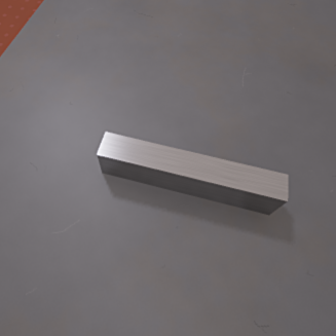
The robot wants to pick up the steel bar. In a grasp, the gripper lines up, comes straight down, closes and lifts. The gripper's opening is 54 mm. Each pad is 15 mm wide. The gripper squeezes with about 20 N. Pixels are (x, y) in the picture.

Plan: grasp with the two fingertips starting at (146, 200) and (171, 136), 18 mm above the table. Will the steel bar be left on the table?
No.
